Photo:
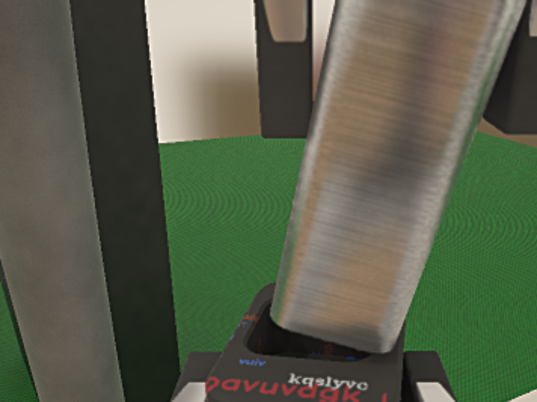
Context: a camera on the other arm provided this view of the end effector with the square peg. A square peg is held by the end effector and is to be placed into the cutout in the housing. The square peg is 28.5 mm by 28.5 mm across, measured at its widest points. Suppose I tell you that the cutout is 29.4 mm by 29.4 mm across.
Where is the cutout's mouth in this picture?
(314, 325)

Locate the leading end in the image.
(336, 311)

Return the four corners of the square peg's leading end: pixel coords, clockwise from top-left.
(291, 272), (392, 299), (388, 358), (269, 325)

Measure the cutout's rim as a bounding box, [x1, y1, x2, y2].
[239, 295, 378, 362]

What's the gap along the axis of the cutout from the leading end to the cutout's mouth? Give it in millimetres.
5.3 mm

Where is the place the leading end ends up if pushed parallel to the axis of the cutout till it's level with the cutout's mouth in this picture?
(335, 331)

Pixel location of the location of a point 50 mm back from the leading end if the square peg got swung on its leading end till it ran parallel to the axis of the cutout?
(340, 73)

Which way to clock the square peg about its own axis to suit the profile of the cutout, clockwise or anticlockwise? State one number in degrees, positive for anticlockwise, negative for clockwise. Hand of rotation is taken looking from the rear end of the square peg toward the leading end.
-2

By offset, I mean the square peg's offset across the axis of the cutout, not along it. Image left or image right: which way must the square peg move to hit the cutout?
Image left

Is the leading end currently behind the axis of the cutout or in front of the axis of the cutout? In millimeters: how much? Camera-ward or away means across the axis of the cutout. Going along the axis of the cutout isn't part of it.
in front, 3.0 mm

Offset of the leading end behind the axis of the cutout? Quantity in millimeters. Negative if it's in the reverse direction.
-3.0

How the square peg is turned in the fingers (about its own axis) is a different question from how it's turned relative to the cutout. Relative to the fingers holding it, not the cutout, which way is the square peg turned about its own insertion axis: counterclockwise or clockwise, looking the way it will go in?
Clockwise

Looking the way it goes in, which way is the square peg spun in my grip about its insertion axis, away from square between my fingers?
Clockwise

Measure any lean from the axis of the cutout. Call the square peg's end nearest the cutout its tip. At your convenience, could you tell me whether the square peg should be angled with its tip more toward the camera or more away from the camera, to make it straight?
Toward

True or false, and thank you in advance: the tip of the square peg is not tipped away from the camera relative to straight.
False
